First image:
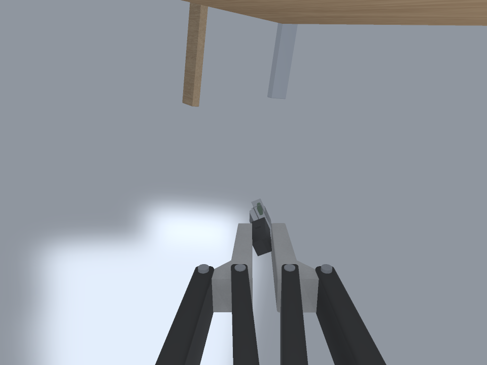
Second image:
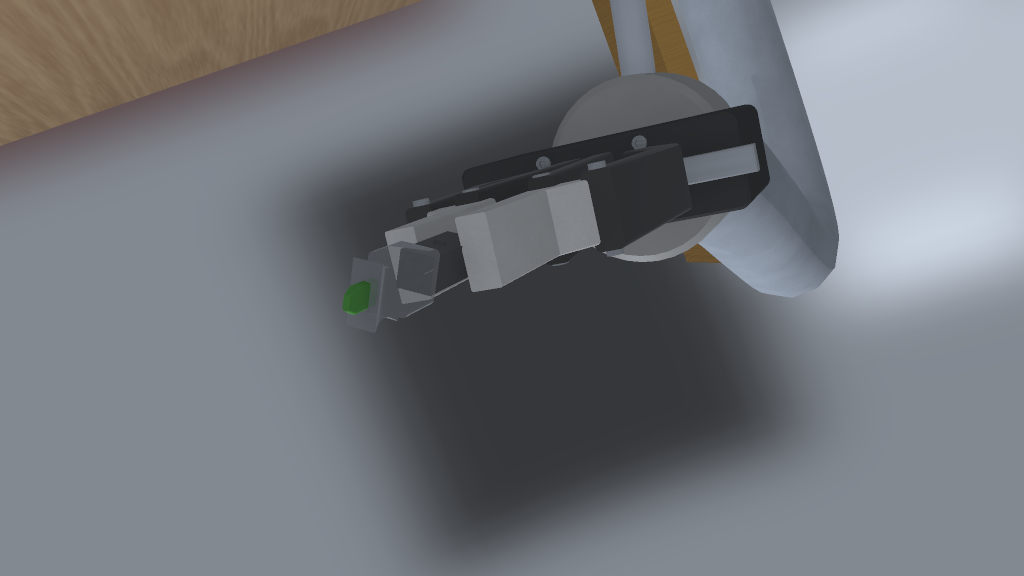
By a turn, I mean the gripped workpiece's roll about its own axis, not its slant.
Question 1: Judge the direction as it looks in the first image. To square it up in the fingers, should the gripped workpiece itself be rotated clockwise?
yes
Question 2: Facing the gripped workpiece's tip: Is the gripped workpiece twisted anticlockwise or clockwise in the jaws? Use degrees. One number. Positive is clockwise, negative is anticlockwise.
23
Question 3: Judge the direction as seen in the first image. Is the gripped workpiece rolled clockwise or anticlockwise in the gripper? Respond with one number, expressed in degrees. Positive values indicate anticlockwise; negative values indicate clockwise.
23
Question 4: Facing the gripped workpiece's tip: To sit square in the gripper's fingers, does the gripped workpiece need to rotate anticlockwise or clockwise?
anticlockwise
